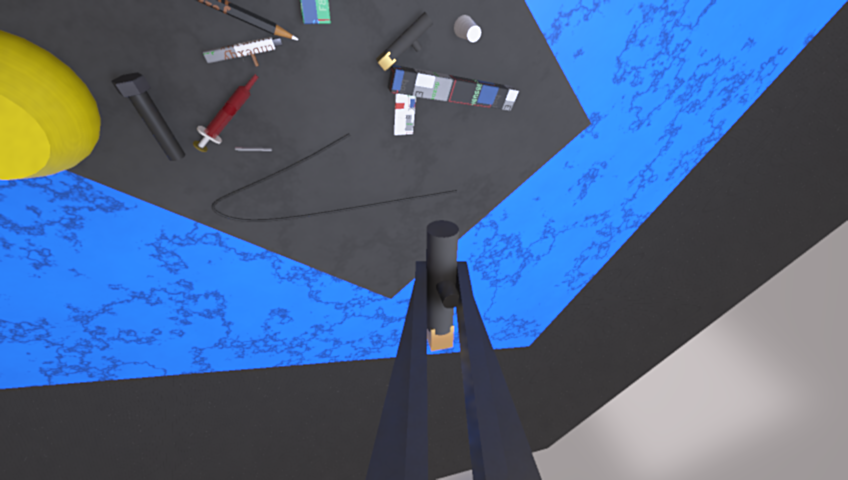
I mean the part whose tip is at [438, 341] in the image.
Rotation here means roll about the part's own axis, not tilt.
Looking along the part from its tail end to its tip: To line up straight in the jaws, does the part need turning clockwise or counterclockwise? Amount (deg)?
14° clockwise

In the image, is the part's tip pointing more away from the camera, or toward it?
away

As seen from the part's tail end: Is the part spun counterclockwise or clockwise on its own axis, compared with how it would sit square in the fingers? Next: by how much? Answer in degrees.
14° counterclockwise
